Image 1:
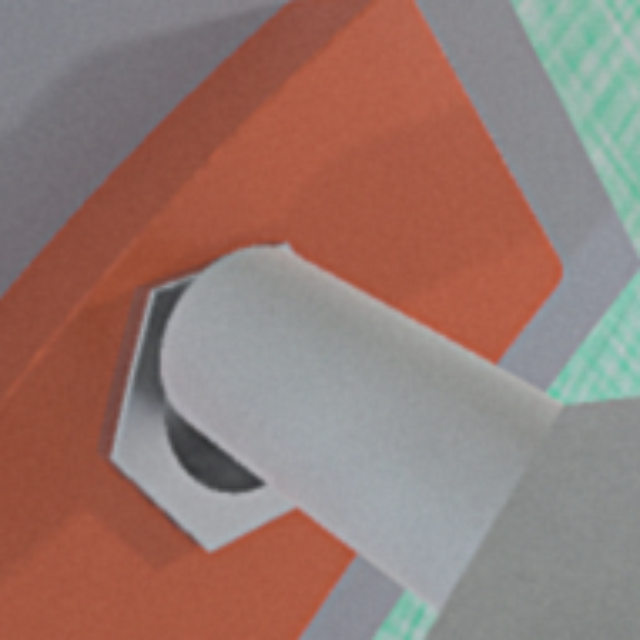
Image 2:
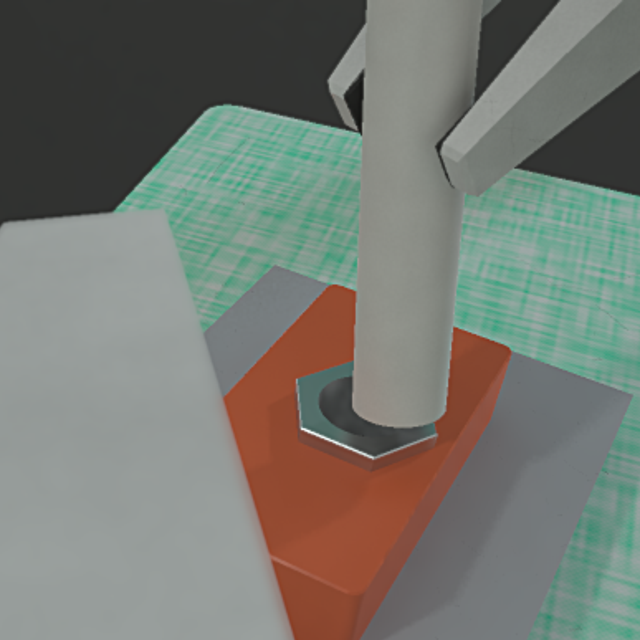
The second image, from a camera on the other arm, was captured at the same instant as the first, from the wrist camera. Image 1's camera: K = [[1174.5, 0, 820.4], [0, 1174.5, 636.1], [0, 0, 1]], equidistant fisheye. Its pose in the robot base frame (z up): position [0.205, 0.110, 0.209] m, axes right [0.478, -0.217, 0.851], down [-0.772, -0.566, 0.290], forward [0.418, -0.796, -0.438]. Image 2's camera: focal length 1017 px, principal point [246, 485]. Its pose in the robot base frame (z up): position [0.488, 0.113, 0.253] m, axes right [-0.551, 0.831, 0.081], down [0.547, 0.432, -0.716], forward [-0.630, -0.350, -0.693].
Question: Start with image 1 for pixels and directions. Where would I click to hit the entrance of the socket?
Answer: [247, 398]
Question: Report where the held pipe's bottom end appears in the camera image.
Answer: [243, 339]
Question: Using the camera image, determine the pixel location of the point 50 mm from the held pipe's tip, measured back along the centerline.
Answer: [475, 491]
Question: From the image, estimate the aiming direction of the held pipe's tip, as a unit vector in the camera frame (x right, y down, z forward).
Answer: [-0.81, -0.49, 0.32]
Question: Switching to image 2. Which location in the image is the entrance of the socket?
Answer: [365, 405]
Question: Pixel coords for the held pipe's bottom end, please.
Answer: [398, 405]
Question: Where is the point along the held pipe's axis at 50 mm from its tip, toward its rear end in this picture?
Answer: [409, 240]
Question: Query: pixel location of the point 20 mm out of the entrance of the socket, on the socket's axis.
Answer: [376, 352]
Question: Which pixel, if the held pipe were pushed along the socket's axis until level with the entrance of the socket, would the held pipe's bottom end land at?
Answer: [394, 424]
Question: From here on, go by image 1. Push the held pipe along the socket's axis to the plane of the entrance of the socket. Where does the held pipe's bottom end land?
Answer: [218, 334]
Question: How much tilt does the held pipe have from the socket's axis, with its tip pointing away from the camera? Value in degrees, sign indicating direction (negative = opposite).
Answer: -6
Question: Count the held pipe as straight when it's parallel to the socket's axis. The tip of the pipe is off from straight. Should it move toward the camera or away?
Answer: away
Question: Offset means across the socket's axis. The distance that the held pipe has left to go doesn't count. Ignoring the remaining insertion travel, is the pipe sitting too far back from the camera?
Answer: No.
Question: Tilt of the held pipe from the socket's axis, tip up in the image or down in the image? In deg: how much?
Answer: Up, 12°
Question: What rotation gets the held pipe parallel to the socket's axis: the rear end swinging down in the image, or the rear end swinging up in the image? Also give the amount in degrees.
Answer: Up, 12°
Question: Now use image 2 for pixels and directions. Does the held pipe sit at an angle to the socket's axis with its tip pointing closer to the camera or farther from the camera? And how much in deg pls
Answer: Closer, 11°
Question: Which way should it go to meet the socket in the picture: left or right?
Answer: Left
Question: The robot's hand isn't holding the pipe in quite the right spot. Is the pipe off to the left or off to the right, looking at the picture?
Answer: It's off to the right.
